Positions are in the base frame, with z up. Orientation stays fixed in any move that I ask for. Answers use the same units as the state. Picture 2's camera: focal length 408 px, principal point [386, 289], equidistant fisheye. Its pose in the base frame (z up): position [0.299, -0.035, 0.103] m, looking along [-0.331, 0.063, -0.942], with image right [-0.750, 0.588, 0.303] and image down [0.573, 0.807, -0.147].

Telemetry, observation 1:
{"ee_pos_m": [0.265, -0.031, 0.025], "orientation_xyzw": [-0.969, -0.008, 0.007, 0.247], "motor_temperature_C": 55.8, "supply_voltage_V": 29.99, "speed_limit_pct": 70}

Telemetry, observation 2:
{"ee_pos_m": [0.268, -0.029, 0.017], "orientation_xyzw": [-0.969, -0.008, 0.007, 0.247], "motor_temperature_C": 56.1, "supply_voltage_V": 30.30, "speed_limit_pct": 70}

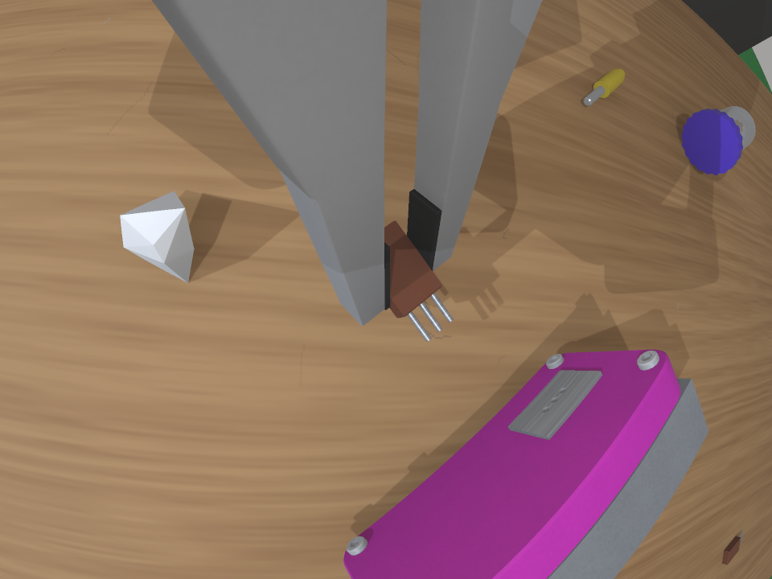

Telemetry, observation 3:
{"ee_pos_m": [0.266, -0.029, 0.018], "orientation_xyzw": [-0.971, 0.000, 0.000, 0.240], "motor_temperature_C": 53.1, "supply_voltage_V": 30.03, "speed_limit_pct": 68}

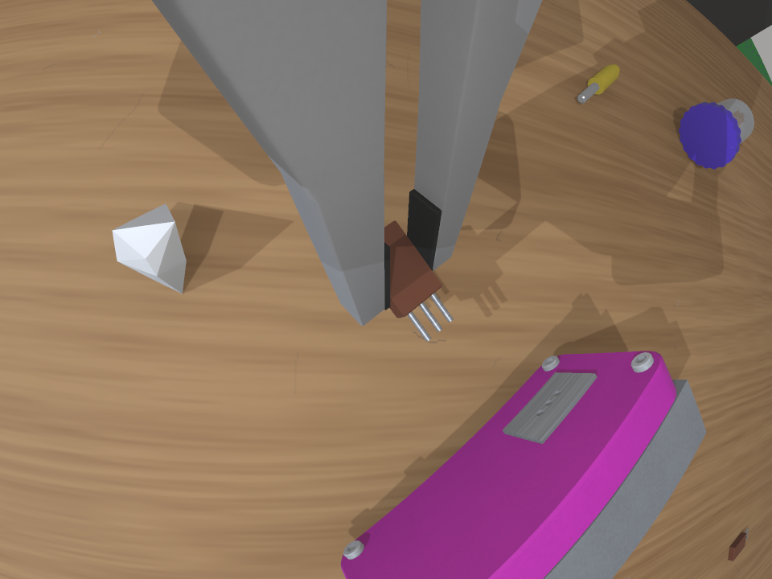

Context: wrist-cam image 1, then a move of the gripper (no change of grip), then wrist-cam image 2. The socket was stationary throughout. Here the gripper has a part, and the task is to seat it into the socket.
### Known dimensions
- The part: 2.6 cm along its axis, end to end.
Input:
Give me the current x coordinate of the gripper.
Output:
0.266 m
